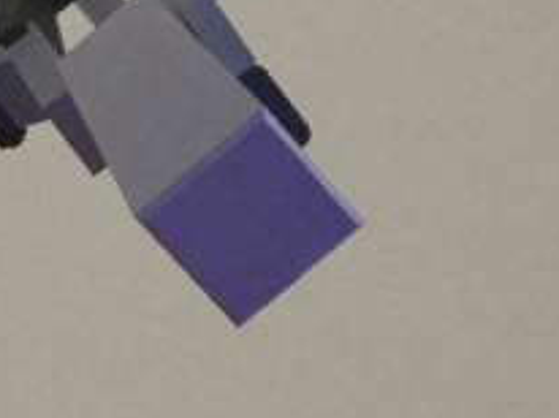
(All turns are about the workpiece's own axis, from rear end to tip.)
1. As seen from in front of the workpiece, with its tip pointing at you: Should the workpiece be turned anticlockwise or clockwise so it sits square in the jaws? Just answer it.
clockwise

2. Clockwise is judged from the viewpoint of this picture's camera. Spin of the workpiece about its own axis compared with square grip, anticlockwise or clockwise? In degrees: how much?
anticlockwise, 6°

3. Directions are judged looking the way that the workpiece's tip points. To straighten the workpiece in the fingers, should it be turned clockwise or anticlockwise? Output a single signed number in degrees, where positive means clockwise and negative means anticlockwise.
-6
